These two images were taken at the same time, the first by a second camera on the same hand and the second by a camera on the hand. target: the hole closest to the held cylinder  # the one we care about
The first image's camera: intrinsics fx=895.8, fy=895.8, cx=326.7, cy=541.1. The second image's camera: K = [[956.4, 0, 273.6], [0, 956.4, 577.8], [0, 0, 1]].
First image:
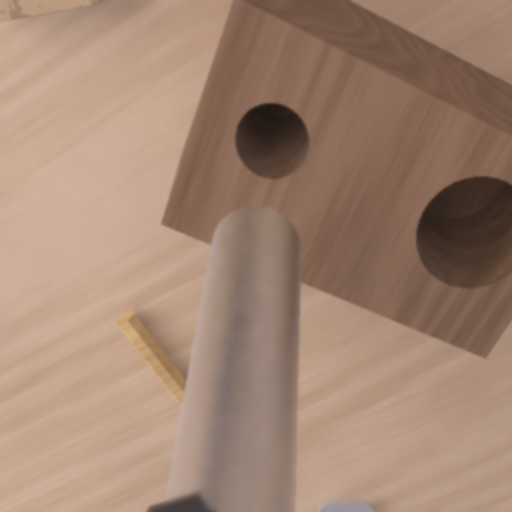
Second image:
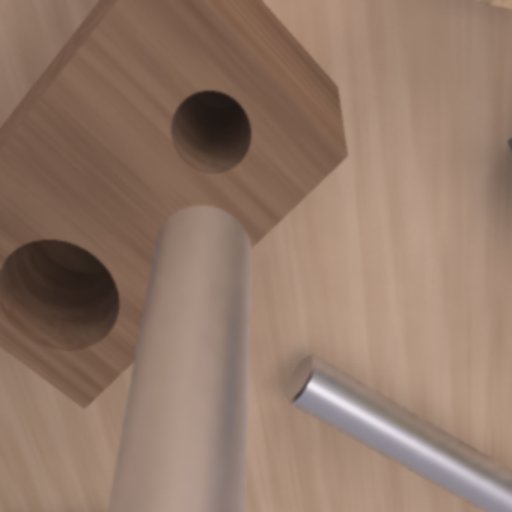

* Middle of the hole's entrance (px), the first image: (272, 141)
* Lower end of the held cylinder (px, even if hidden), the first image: (257, 247)
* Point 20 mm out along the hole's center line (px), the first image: (268, 178)
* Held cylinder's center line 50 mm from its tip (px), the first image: (240, 408)
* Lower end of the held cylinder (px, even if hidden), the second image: (203, 250)
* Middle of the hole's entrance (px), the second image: (211, 133)
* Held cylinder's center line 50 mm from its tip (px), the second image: (185, 427)
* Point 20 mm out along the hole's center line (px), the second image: (206, 171)
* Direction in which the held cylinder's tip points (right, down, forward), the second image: [0.00, -0.71, 0.70]
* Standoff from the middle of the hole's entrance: 0.0532 m
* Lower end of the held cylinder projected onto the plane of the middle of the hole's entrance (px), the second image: (217, 133)
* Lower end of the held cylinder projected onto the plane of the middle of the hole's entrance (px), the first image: (270, 136)
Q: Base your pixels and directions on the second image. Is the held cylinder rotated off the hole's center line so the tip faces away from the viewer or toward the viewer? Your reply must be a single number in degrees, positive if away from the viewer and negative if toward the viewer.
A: -1
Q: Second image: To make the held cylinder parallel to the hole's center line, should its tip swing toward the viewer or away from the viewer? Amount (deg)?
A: Away, 1°
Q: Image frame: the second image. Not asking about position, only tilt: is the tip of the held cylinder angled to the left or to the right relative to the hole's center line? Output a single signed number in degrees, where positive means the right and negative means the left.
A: 0
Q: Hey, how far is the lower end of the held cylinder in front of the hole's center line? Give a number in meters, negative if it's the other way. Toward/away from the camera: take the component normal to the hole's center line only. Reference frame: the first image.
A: 0.0011
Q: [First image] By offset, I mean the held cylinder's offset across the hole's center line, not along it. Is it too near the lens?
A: Yes
